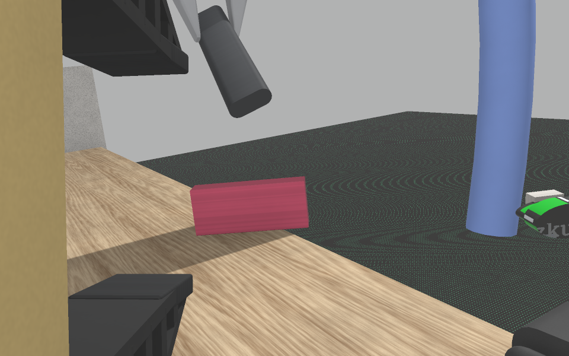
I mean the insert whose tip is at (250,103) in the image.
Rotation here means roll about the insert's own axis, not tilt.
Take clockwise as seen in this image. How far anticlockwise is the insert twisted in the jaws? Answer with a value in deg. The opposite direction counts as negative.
30
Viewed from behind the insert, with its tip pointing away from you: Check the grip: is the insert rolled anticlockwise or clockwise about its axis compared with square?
Clockwise
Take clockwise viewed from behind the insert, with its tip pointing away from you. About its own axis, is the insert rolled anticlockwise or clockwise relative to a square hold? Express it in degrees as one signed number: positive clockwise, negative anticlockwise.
30
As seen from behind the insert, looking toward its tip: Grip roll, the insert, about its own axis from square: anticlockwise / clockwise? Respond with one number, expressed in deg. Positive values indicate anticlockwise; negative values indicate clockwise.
-30
